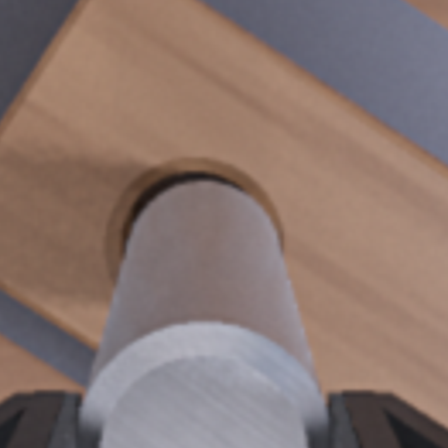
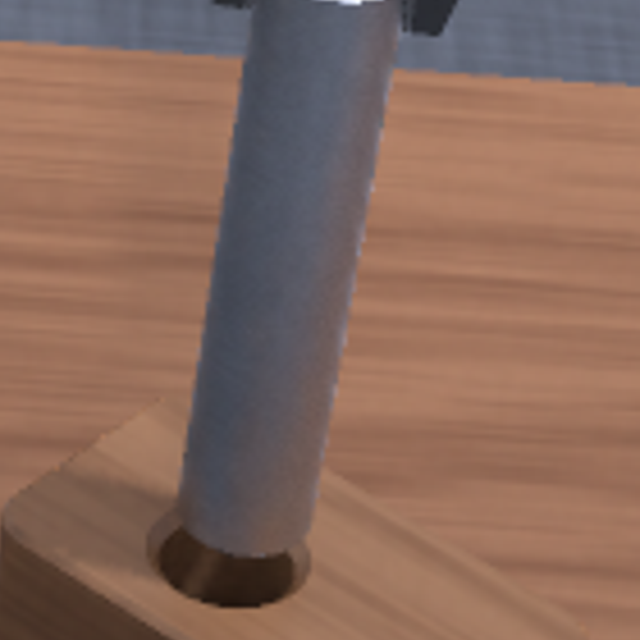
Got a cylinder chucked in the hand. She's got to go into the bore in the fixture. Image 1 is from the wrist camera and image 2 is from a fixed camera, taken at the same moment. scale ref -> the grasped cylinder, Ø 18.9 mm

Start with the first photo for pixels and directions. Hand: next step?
Move the cylinder 1 mm left. Then push it straight in.
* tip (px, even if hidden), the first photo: (203, 254)
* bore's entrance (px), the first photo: (194, 246)
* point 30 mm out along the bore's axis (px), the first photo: (193, 286)
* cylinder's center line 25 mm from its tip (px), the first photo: (203, 289)
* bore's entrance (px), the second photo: (228, 553)
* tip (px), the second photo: (242, 522)
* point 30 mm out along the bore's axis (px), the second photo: (255, 385)
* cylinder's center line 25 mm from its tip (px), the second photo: (265, 381)
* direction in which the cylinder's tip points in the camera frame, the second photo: [-0.06, 0.78, 0.62]
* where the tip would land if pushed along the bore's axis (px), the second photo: (236, 555)
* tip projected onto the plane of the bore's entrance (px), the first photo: (203, 247)
